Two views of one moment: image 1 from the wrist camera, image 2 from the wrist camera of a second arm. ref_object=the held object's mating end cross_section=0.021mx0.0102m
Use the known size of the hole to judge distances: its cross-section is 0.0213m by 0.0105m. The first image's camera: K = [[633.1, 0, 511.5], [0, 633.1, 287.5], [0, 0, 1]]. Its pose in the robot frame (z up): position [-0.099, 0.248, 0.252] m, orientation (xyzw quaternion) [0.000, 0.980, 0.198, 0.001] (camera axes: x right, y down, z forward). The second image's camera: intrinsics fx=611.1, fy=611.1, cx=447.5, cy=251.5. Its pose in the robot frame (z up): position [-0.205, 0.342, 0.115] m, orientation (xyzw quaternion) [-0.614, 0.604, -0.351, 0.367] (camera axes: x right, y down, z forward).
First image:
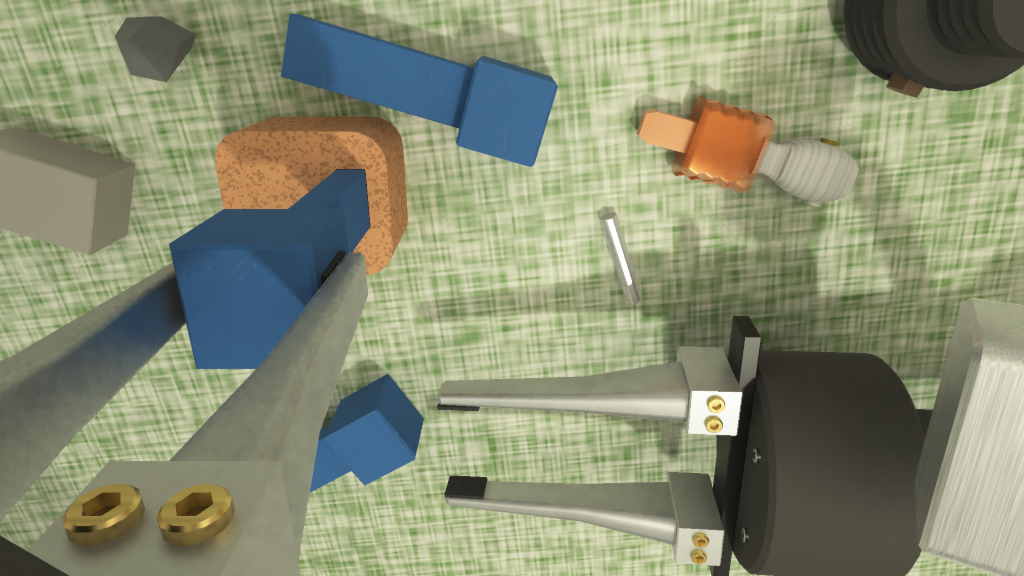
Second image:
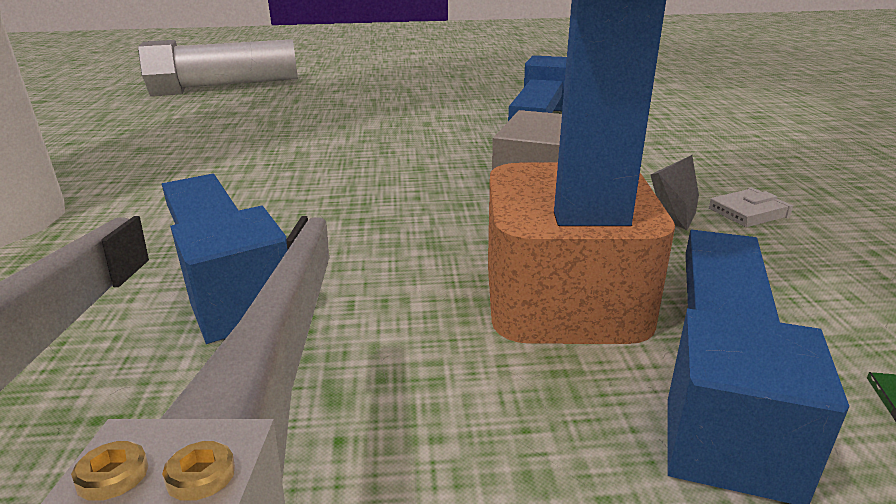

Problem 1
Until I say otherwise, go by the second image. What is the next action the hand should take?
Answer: It's lined up and straight, so push it straight in.

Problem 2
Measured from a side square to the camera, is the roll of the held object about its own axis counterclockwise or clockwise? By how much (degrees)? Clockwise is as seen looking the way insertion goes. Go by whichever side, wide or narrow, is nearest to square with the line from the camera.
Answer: 13 degrees counterclockwise

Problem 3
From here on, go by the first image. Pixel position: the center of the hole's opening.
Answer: x=353, y=199

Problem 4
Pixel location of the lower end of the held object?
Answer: x=352, y=199

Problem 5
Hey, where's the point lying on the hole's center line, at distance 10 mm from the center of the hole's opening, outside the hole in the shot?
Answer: x=346, y=207

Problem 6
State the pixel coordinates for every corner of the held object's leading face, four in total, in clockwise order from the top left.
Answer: x=335, y=169, x=364, y=169, x=370, y=228, x=341, y=228

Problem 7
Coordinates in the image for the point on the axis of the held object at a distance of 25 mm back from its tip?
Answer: x=334, y=220

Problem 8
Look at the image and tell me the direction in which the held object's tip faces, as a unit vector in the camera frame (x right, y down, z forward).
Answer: [0.00, -0.38, 0.92]

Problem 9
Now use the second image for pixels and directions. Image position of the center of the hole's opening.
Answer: x=592, y=218

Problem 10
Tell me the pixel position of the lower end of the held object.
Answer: x=591, y=217

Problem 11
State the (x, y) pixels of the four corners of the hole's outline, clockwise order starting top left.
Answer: x=553, y=210, x=624, y=210, x=633, y=226, x=557, y=226

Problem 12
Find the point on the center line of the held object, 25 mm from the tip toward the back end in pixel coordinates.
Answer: x=601, y=134

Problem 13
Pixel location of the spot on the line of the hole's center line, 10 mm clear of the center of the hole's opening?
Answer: x=595, y=186

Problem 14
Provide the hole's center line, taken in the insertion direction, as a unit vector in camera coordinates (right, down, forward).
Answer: [0.01, 0.87, 0.48]

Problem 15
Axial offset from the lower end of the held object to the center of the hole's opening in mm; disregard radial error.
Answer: 0 mm

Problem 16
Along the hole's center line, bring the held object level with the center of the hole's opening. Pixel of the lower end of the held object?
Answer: x=591, y=218

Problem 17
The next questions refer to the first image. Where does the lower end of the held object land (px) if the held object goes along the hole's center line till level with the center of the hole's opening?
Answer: x=353, y=199

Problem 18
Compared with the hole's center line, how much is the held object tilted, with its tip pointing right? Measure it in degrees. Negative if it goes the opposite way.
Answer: 0
